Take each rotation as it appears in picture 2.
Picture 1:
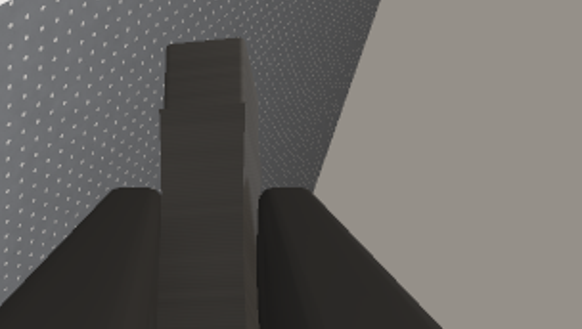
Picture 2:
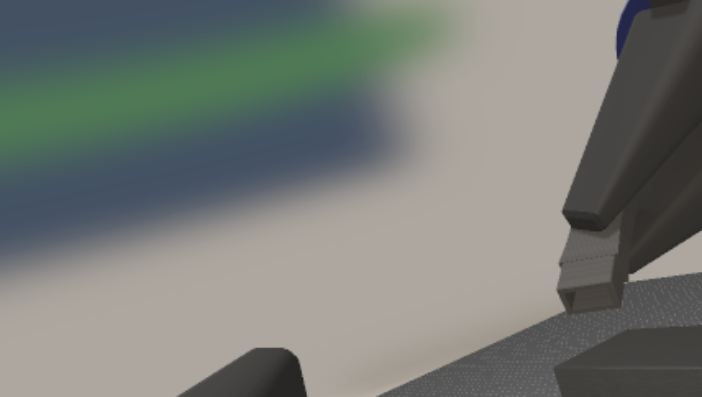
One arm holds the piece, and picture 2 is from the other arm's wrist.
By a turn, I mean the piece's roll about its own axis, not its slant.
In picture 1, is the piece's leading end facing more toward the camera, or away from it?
Away
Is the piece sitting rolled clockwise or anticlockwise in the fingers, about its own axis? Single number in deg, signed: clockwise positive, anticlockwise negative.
+9.7
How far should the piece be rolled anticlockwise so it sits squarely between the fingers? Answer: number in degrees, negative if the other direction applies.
+9.7
